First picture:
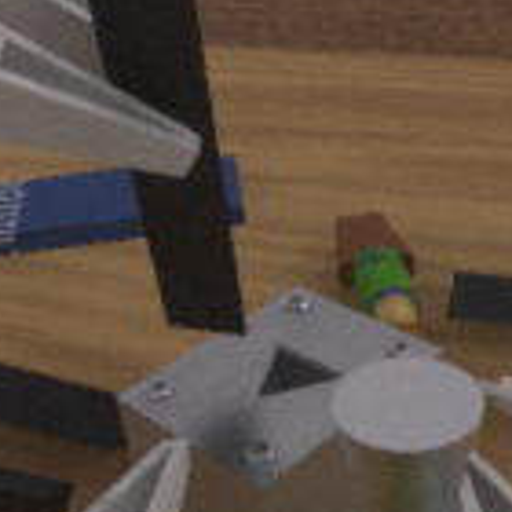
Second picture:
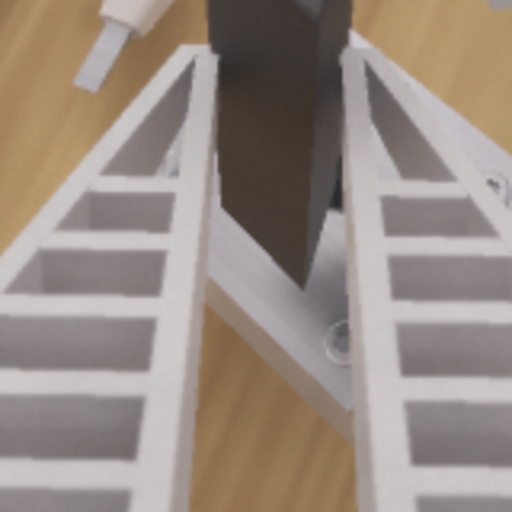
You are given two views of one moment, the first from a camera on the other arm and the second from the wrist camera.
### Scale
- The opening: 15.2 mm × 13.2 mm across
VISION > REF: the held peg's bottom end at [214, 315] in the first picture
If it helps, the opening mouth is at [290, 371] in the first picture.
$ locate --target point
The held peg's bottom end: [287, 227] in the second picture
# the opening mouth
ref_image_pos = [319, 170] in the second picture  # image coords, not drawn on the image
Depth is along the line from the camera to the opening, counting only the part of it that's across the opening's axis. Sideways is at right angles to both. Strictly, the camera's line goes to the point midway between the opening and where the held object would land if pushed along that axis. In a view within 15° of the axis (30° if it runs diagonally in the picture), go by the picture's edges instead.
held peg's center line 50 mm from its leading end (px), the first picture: [162, 41]
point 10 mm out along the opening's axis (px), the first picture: [285, 324]
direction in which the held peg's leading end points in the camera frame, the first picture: [0.06, 0.65, 0.76]
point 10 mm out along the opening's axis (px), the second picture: [304, 138]
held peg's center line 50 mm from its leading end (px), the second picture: [292, 20]
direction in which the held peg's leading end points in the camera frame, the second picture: [0.00, 0.52, 0.86]
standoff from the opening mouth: 12 mm
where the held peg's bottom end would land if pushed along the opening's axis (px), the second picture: [305, 260]
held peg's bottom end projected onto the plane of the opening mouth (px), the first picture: [223, 370]
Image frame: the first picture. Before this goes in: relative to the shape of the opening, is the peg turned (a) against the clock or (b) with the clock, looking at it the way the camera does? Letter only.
b
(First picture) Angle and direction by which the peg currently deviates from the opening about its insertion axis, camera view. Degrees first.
31° clockwise
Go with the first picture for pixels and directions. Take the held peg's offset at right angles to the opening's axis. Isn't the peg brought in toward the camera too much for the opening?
No
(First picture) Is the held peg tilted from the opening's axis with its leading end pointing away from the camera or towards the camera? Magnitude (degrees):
away, 12°
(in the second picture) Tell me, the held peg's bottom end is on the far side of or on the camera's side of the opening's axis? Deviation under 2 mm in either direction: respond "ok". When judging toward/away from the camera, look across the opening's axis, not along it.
camera's side
